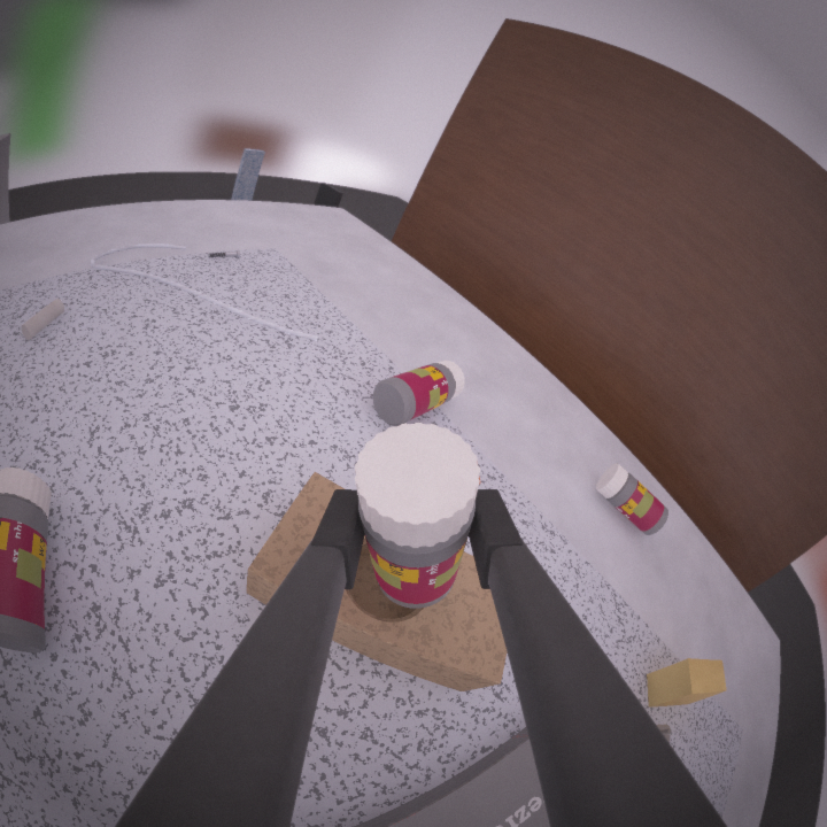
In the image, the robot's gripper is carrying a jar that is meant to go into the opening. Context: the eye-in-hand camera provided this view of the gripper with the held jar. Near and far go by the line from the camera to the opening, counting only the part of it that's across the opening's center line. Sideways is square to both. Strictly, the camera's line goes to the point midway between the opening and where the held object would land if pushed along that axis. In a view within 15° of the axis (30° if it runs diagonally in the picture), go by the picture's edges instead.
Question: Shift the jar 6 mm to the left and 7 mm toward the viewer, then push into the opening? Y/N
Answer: No. Swing the jar's rear end 15° to the right and 18° away from the viewer, pivoting on its leading end. Then make that move, and push it straight in.
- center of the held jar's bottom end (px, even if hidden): (415, 572)
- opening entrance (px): (388, 577)
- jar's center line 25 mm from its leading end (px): (416, 546)
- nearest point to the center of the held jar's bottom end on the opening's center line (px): (393, 572)
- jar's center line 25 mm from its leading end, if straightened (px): (446, 545)
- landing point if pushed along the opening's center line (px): (410, 576)
